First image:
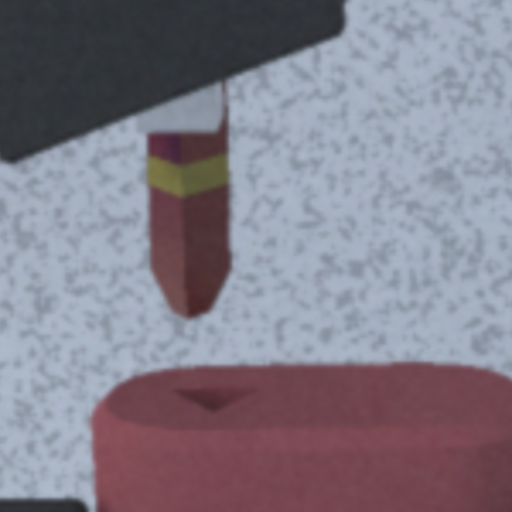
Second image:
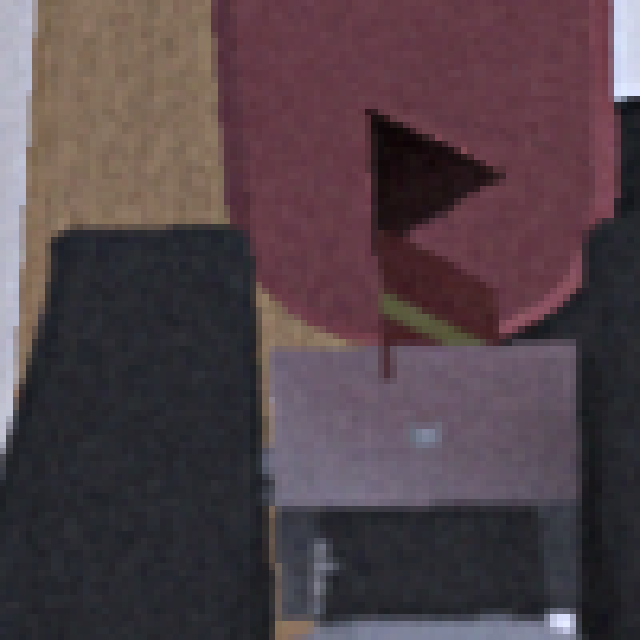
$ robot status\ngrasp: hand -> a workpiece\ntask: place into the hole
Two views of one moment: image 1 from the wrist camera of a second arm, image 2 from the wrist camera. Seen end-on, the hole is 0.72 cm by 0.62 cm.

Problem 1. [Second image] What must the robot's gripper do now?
Move the workpiece 0.0017 m toward the camera. Then push it straight in.

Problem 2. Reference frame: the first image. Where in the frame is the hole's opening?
(215, 394)

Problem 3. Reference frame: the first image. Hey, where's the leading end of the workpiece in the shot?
(190, 314)

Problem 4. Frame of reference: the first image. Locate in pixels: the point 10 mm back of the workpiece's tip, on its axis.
(186, 176)

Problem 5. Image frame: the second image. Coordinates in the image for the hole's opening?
(415, 179)

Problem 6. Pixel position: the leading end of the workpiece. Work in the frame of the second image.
(418, 265)

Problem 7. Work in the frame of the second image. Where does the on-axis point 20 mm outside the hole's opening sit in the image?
(422, 366)

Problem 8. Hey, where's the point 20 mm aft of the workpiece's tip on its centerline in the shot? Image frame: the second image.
(425, 470)

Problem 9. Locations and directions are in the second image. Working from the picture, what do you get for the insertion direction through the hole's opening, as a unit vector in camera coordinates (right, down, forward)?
[0.00, -0.40, 0.92]

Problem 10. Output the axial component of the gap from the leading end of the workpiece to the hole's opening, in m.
0.0060

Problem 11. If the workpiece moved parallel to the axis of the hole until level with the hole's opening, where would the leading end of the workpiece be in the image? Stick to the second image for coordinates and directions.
(416, 212)

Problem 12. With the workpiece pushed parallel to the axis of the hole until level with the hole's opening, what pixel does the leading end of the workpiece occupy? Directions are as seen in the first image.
(192, 394)

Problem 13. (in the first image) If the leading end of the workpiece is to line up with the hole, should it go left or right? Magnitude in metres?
0.0017 m right

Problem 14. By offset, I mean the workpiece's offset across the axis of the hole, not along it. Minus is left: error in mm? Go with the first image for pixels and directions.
-1.7 mm
